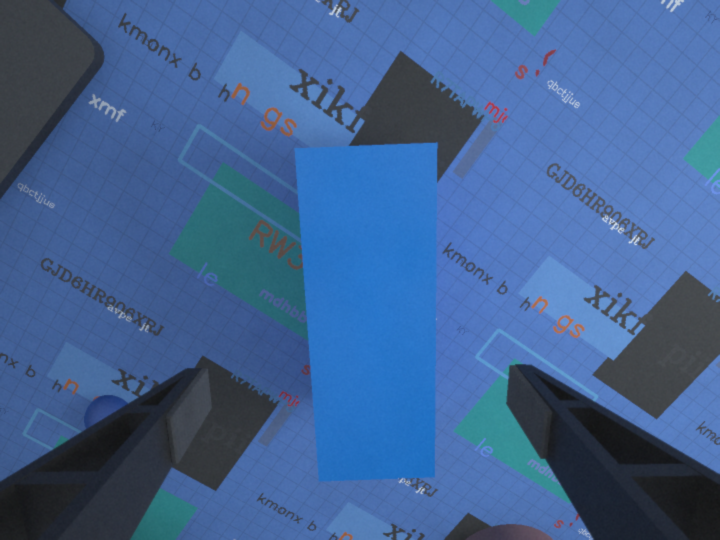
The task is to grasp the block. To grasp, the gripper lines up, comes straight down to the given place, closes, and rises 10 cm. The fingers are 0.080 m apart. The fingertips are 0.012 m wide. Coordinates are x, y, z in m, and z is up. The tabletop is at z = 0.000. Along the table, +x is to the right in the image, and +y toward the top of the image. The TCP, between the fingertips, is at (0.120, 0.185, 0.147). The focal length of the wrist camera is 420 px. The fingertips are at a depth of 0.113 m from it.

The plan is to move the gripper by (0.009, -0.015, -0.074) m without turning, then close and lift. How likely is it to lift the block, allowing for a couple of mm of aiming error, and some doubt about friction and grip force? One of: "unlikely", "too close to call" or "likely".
too close to call

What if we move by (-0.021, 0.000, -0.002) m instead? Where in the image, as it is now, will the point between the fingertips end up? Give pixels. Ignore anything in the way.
(281, 382)

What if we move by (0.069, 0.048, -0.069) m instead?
(529, 189)

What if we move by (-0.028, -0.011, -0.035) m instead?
(280, 365)
